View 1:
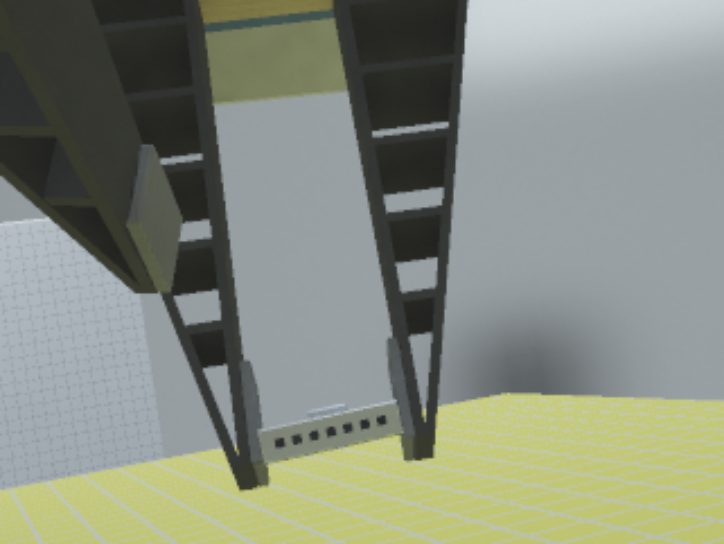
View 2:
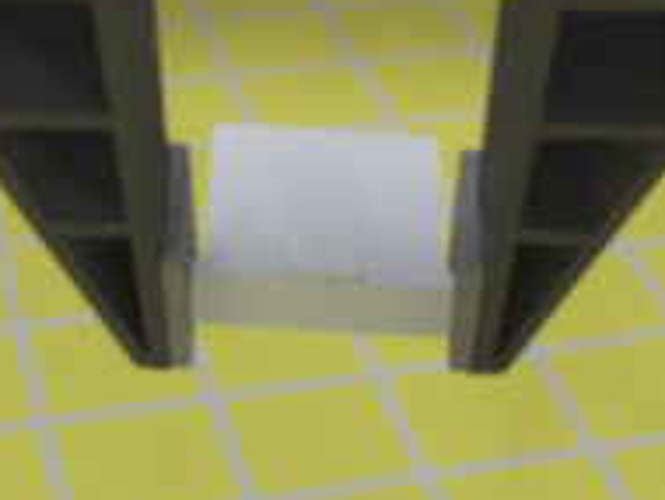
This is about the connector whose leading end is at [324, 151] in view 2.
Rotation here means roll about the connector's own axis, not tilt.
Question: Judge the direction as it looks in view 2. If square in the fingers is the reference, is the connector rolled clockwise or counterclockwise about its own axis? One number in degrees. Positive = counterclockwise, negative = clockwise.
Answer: -3.0

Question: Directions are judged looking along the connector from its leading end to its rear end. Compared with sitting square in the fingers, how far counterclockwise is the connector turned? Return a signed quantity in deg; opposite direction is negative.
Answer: 3.0
